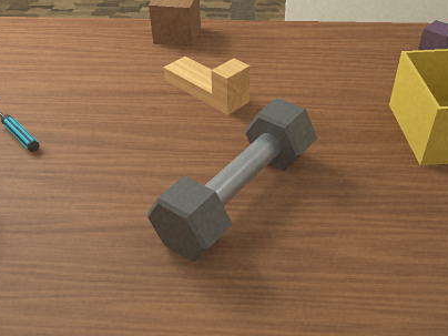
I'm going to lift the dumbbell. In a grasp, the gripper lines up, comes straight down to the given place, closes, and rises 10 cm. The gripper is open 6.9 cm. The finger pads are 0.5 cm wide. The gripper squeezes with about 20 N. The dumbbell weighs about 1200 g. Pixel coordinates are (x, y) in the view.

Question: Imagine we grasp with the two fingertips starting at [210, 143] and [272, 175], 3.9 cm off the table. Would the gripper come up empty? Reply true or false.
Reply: true
